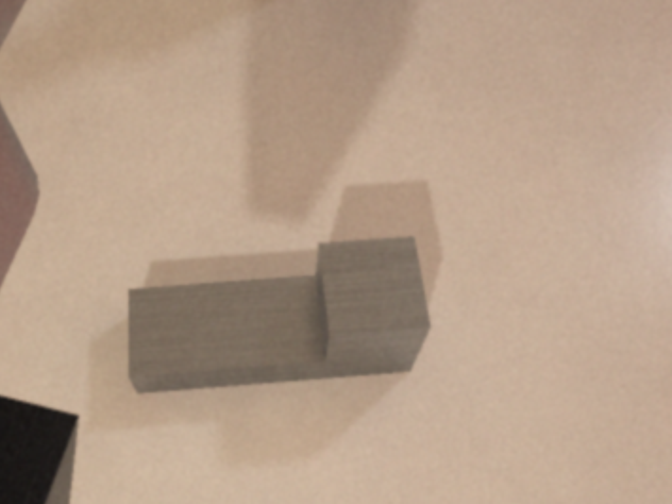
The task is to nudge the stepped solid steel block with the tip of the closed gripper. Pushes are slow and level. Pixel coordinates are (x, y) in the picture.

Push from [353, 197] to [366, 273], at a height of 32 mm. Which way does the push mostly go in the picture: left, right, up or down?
down

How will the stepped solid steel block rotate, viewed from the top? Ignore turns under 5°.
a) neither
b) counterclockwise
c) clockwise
c
